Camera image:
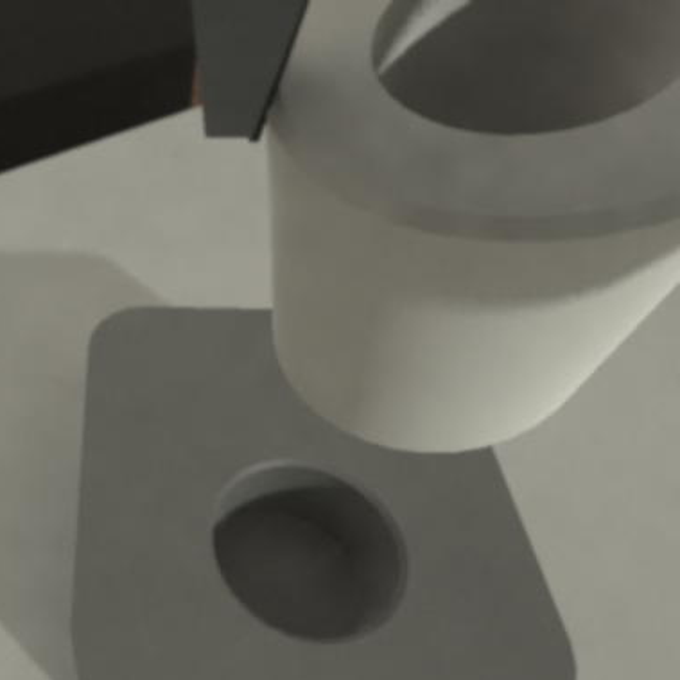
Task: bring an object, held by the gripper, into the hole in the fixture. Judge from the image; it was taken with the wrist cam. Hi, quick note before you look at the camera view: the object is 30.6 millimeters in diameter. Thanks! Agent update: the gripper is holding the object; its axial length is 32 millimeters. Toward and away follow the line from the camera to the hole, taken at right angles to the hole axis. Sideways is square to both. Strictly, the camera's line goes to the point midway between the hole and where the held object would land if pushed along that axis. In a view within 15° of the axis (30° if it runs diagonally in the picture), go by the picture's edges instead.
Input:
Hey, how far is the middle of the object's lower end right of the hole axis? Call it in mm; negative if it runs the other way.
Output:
-3
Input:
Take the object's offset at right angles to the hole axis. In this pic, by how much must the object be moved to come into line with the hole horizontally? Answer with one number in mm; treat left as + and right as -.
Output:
-3 mm
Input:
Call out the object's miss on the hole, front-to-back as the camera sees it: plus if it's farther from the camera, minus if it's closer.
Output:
+4 mm
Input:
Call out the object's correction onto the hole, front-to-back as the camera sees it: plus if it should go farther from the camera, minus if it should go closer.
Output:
-4 mm
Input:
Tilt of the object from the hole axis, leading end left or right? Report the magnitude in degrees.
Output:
right, 6 degrees
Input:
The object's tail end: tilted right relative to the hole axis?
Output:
no
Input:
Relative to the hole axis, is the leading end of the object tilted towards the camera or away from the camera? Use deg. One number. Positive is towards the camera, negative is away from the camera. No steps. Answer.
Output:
-18
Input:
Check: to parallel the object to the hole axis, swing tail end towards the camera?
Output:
no
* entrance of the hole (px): (306, 542)
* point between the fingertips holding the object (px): (472, 117)
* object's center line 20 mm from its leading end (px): (471, 178)
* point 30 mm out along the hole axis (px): (373, 446)
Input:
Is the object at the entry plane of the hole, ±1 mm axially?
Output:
no
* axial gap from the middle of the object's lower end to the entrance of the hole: 47 mm
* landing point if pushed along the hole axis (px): (301, 512)
